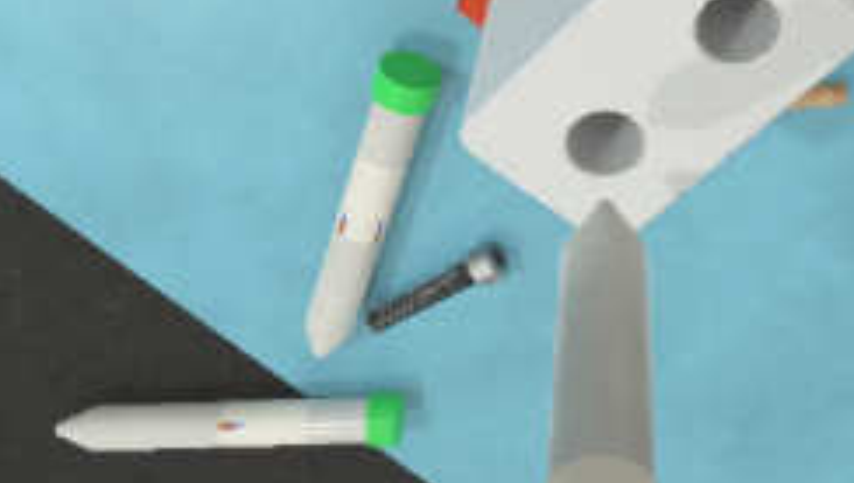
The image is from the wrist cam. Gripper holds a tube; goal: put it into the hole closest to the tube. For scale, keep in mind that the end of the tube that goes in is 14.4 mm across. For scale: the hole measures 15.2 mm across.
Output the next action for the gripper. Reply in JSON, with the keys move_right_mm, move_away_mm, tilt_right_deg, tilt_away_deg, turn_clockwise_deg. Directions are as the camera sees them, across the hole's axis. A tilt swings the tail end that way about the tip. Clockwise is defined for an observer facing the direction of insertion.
{"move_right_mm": -0.1, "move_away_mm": -0.1, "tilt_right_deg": 0, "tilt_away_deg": 0, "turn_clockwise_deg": 0}
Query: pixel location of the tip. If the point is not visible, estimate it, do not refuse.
x=605, y=207
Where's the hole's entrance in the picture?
x=606, y=146
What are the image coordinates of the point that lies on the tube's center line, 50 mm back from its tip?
x=602, y=447
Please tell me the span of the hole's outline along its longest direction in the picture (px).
80 px
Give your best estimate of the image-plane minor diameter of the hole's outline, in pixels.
64 px
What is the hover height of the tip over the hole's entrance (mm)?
18.0 mm
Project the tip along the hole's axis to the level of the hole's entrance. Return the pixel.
x=606, y=146
